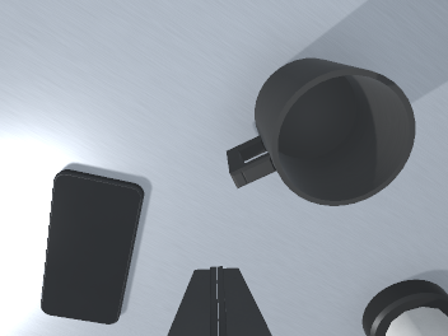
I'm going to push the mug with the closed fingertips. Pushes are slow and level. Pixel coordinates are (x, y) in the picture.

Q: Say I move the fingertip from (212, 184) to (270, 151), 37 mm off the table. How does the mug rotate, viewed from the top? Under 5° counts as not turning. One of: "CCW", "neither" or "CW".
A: neither
